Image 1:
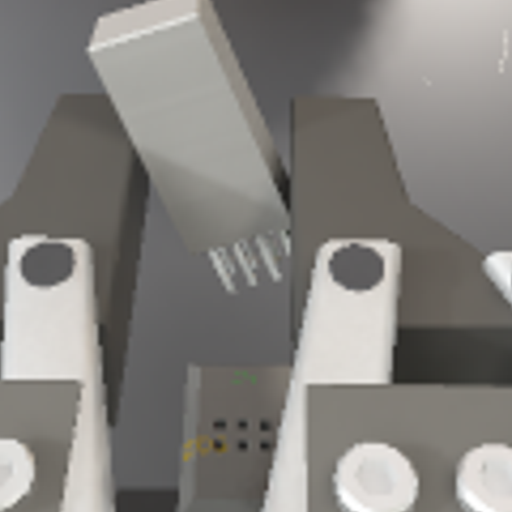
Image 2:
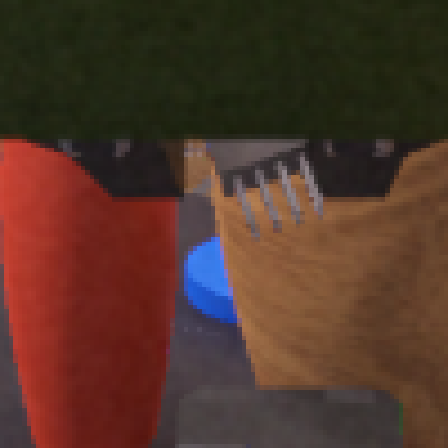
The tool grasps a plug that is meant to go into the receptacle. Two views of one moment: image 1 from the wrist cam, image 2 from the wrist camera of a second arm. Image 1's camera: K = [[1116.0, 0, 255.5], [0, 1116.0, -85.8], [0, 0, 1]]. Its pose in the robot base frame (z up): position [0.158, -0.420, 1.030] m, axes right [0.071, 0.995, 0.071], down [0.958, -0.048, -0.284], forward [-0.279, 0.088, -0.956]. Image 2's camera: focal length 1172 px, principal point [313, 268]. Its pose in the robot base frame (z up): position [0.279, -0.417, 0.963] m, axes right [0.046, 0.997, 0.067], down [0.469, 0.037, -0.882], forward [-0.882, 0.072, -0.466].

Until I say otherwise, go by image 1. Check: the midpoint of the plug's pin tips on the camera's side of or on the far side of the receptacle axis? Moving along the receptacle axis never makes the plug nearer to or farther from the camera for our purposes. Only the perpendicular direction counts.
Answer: Far side

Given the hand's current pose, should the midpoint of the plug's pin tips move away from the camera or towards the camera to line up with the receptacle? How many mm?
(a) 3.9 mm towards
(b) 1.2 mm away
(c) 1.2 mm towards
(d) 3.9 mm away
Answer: a

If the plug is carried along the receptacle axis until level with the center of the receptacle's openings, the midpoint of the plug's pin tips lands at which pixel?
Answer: [265, 404]

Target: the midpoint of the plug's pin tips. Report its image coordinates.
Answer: [266, 270]

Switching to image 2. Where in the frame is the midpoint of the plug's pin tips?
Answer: [288, 222]

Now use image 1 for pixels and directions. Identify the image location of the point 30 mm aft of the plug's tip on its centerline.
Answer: [156, 38]

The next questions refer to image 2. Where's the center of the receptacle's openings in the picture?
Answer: [269, 402]

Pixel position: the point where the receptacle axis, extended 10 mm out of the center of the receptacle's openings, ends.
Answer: [272, 308]

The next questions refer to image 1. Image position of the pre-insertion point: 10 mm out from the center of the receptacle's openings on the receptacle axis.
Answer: [254, 373]

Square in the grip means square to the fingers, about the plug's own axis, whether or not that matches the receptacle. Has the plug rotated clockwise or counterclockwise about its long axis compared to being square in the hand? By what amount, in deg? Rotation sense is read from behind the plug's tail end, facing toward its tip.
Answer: Clockwise, 0.8°

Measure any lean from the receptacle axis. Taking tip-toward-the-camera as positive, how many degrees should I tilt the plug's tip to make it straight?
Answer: -4.8 degrees

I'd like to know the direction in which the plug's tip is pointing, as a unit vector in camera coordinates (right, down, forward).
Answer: [0.35, 0.86, 0.37]

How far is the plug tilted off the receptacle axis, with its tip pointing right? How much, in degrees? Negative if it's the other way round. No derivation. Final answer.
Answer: 20.7

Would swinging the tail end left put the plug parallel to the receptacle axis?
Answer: No

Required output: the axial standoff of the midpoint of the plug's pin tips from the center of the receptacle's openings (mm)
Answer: 21.0 mm

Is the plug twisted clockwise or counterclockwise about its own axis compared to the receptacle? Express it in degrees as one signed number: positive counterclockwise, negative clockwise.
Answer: -0.6

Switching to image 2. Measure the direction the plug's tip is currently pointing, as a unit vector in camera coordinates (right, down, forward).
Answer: [0.34, 0.87, -0.36]

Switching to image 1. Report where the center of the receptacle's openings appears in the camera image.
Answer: [254, 434]

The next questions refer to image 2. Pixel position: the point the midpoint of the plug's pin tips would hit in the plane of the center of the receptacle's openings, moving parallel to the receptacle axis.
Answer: [284, 409]
